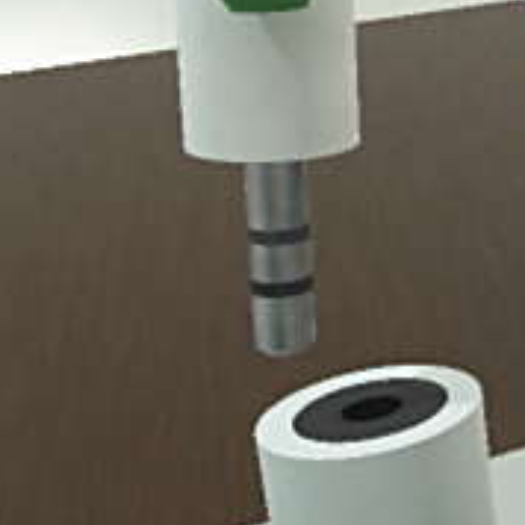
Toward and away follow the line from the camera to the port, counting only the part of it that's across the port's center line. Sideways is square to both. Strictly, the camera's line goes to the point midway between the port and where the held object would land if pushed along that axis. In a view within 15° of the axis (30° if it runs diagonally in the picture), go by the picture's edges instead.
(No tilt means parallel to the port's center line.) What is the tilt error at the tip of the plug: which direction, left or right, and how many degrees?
Left, 5°
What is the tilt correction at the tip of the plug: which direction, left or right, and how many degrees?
Right, 5°
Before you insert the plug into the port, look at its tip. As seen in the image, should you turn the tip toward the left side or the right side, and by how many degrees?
The right side, 5 degrees
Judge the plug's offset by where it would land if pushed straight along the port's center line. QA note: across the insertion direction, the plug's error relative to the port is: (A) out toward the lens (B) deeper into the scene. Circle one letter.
A
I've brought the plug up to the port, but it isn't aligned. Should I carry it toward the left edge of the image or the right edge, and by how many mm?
The right edge, 4.6 mm
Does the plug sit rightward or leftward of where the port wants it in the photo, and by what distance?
Leftward, 4.6 mm
